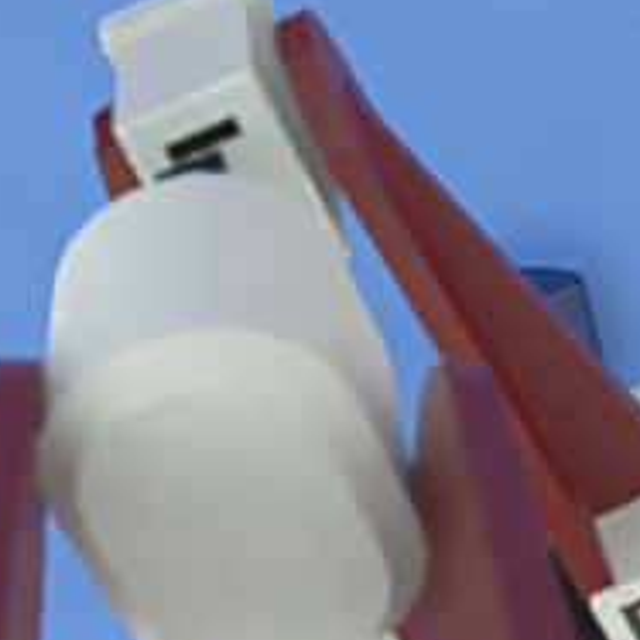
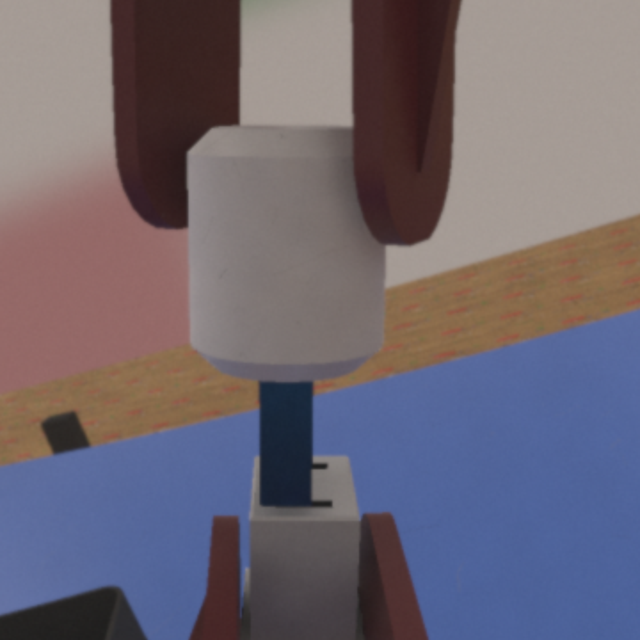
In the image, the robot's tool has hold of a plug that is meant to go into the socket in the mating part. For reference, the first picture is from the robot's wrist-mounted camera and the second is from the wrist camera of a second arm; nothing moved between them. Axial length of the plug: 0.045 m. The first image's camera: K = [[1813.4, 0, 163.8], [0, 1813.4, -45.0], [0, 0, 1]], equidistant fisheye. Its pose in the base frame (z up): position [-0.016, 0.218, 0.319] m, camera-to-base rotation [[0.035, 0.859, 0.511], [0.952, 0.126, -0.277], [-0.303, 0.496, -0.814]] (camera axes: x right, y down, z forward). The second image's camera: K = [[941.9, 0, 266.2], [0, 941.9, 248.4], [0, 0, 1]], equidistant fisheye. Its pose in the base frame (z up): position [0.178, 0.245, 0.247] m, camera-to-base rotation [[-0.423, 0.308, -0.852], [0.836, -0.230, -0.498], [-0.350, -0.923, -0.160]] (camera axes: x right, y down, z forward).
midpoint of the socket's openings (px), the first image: (234, 197)
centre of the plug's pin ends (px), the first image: (220, 223)
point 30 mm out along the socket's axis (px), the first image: (247, 388)
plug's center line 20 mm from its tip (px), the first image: (227, 345)
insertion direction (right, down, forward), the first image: [0.00, -0.35, 0.94]
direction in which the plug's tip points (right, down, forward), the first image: [0.00, -0.35, 0.94]
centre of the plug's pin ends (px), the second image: (287, 485)
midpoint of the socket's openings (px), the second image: (303, 483)
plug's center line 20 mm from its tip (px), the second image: (287, 333)
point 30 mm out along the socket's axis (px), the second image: (305, 254)
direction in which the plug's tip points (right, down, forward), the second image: [0.00, 0.99, 0.15]
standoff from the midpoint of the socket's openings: 0 mm
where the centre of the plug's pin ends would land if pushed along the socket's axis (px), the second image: (287, 488)
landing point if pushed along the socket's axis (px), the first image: (220, 220)
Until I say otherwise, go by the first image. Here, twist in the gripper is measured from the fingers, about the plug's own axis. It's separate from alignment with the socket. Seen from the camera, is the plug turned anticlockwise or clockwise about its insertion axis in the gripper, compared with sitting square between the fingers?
Anticlockwise
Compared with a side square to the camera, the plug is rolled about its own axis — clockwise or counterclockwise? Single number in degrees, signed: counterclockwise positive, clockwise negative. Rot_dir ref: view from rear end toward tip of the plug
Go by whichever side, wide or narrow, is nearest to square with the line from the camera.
22
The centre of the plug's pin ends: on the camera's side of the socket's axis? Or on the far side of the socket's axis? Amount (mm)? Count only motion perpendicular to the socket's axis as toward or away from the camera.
2 mm to the far side
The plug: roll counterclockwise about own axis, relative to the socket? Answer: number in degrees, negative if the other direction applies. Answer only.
-2
